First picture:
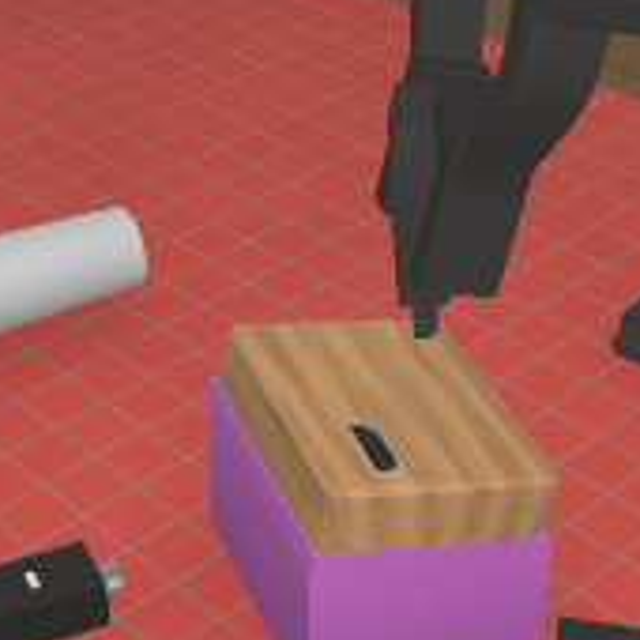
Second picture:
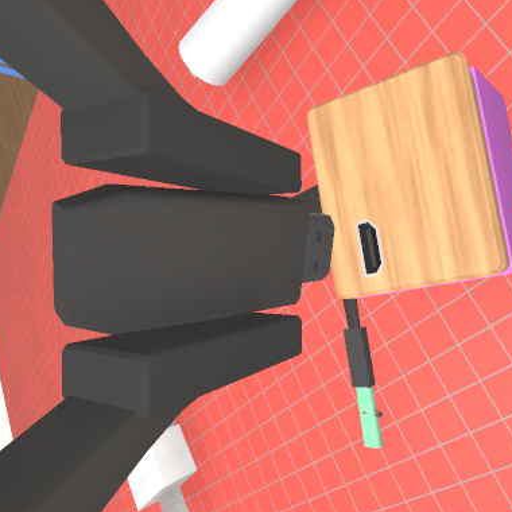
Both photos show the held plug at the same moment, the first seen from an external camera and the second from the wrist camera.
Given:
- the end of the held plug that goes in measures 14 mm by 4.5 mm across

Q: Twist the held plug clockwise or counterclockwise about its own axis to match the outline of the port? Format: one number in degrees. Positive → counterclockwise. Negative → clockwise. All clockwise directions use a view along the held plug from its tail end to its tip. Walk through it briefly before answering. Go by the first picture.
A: Across its tip, its midline runs from [414, 317] to [438, 316]
Matched to the port, that would run from [415, 320] to [437, 313]
So it's rolled about 24° clockwise
=> +24
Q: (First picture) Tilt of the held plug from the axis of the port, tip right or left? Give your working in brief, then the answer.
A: Tip at [426, 317]
30 mm back along its center line: [417, 176]
If it were straight, that would be at [466, 170]
The difference has a component of 45.4 px left
At about 5.79 px/mm, that's 45.4 / 5.79 = 7.8 mm
Its tail end leans asin(7.8 / 30) = 15° that way, so its tip points right
=> Right
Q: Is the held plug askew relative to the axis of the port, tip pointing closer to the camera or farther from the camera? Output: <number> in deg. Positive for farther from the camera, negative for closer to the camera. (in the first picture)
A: +9
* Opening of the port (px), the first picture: [375, 447]
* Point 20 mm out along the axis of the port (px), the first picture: [398, 359]
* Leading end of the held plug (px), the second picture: [325, 247]
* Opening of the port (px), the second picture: [370, 247]
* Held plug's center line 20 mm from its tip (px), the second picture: [239, 252]
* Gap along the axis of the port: 29.9 mm
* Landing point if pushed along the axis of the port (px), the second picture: [379, 249]
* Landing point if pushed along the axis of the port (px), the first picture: [390, 449]
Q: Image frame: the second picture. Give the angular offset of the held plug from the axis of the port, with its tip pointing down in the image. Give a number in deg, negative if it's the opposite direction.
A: -4
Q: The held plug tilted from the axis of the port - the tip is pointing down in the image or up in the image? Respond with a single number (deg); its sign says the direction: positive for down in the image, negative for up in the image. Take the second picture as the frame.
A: -4
